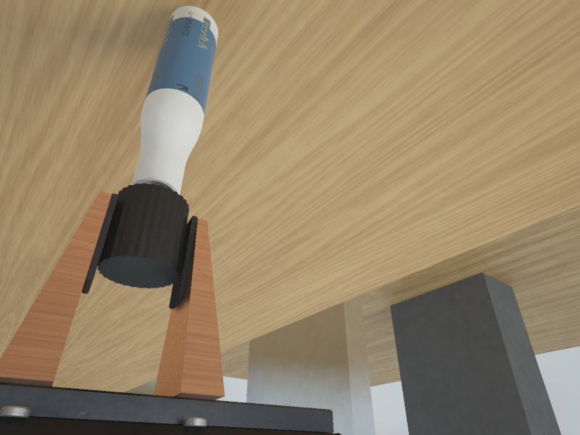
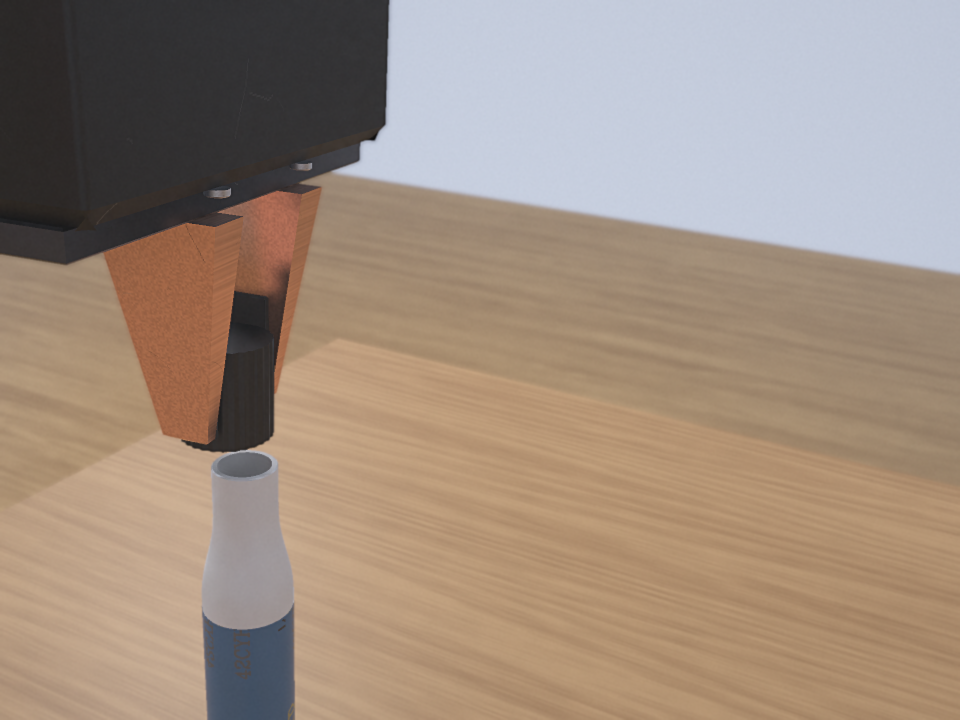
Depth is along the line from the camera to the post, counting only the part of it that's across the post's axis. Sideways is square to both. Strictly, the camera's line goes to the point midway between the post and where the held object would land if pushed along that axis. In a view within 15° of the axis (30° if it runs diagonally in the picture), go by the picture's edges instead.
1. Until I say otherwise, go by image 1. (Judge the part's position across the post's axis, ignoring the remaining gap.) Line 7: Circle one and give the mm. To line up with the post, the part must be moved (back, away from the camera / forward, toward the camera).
Back, away from the camera, 4 mm
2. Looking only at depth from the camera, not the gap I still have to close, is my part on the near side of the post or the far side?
It's on the near side.
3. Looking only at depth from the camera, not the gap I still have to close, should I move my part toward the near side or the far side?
Toward the far side.
